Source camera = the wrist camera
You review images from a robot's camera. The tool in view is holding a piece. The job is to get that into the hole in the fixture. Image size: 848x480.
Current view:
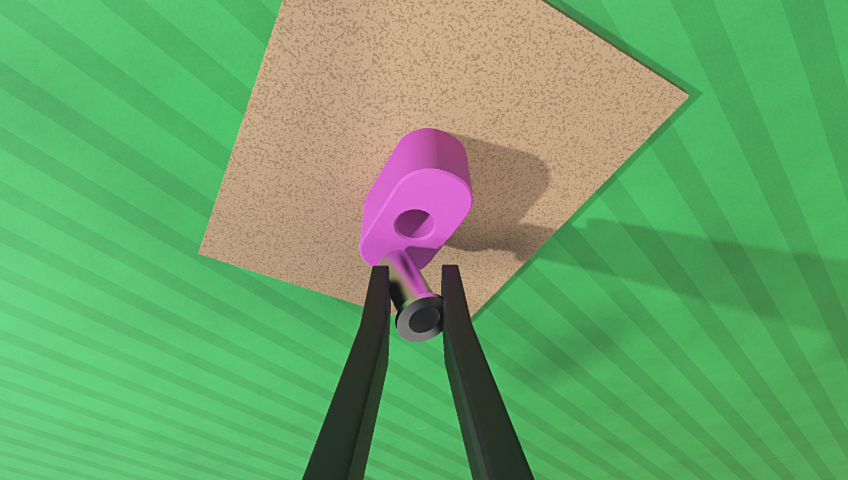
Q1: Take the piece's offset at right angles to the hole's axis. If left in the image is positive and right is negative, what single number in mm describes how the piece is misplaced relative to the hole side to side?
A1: +7 mm

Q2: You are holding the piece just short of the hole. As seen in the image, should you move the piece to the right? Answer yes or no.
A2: Yes

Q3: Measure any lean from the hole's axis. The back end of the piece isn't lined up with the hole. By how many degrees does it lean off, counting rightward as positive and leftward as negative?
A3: +18°

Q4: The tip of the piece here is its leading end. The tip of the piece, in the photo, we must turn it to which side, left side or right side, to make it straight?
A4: right

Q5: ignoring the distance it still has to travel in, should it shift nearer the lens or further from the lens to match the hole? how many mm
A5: nearer the lens, 15 mm

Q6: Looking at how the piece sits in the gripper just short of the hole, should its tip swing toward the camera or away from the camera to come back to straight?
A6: Its tip should swing 12° toward the camera.

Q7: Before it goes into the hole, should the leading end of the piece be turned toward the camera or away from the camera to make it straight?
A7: toward

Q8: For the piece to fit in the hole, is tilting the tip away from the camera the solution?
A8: No
